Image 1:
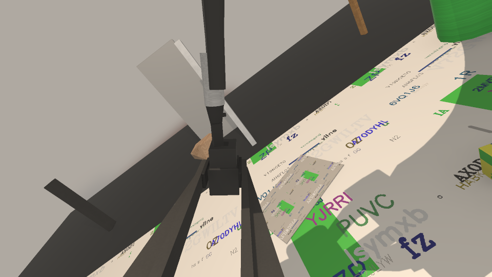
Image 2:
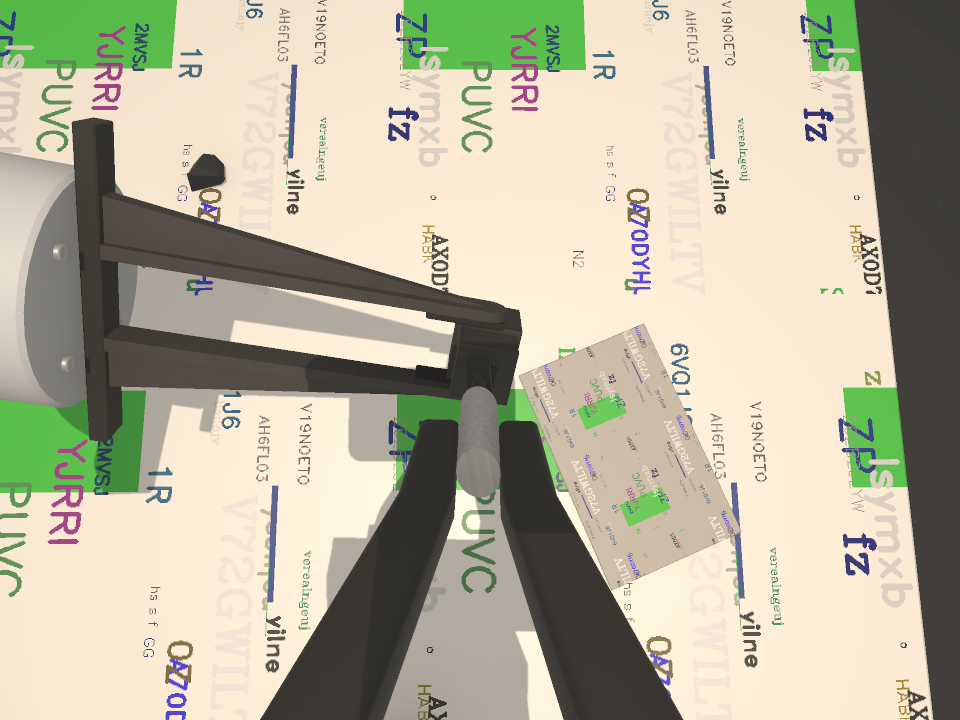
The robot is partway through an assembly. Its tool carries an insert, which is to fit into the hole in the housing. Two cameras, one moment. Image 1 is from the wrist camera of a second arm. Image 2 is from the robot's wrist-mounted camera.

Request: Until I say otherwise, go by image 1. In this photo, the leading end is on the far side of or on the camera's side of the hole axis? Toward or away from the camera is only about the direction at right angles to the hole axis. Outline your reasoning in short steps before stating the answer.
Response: Image 1: leading end at (218, 144), hole at (223, 143)
Image 2: leading end at (479, 364), hole at (483, 375)
Let g be the gap along the axis, d the offset away from image 1's camera, and s the offset to the right in image 1
s ≈ -3.6 mm
In image 1 it looks -0.4 mm out along the axis: 0.92 g + 0.4 d + 0.01 s = -0.4
In image 2 it looks -1.2 mm across the axis (right is positive): 1.0 d - 0.07 s = -1.2
Solving: g = 0.2 mm, d = -1.5 mm
Answer: camera's side
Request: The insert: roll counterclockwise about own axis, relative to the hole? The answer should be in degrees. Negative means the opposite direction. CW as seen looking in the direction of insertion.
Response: 19
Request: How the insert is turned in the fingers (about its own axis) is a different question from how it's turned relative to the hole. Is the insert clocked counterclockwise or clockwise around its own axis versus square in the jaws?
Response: counterclockwise
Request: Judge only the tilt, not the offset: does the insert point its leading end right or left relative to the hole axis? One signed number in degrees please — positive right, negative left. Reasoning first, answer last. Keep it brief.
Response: Leading end at (218, 144)
30 mm back along its center line: (214, 101)
If it were straight, that would be at (215, 101)
The difference has a component of 0.6 px left
At about 1.58 px/mm, that's 0.6 / 1.58 = 0.4 mm
Its back end leans asin(0.4 / 30) = 1° that way, so its leading end points right
Answer: 1
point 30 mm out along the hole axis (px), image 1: (220, 101)
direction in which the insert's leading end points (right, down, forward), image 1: [0.03, 0.93, 0.38]
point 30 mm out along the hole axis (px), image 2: (483, 424)
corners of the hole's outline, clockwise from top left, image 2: (474, 362), (497, 367), (493, 388), (469, 384)
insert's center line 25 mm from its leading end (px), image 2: (479, 402)
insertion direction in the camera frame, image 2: [0.00, -0.41, 0.91]
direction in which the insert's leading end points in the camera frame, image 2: [0.00, -0.40, 0.92]
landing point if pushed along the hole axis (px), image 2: (479, 364)
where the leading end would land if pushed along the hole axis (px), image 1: (218, 144)
